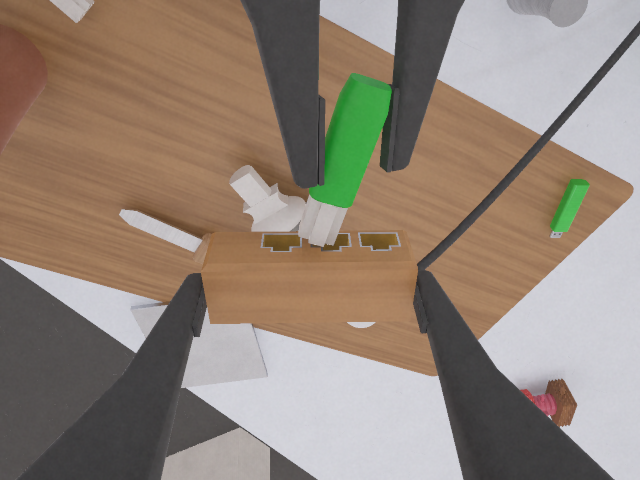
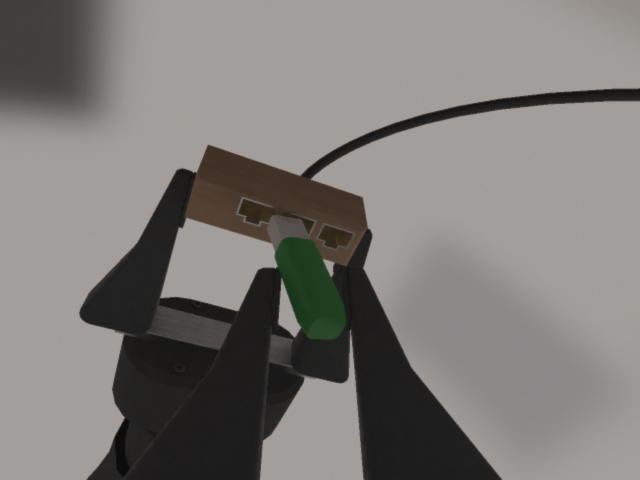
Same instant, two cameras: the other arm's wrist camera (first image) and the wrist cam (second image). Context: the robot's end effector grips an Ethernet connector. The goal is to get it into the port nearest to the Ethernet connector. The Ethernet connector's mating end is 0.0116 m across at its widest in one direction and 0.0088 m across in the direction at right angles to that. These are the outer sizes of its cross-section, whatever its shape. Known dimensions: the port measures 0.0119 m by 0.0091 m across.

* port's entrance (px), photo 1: (330, 240)
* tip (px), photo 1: (315, 236)
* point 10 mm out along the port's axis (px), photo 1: (331, 213)
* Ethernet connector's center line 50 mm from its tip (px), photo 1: (370, 85)
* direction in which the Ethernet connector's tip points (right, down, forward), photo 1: [-0.30, 0.80, 0.51]
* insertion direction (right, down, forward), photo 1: [0.00, 0.82, 0.57]
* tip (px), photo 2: (284, 223)
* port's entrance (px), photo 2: (296, 223)
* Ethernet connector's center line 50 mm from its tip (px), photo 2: (325, 326)
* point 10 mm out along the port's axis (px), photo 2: (296, 239)
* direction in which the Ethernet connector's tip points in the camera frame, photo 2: [-0.30, -0.63, 0.72]
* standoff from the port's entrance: 0.19 cm
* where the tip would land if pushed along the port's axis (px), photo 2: (284, 220)
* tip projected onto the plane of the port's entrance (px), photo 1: (315, 240)

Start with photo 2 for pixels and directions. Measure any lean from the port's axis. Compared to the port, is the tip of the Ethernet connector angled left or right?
Left.

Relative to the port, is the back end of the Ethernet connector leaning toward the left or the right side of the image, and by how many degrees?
Toward the right side, 17 degrees

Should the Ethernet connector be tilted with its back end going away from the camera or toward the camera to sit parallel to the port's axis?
toward

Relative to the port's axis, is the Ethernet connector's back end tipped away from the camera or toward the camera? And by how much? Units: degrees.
away, 3°

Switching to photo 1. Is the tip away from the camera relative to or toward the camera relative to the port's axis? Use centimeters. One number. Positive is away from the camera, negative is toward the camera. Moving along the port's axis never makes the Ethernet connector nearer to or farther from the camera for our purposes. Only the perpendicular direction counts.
-0.06

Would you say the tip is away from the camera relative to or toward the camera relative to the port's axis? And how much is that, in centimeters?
toward, 0.06 cm
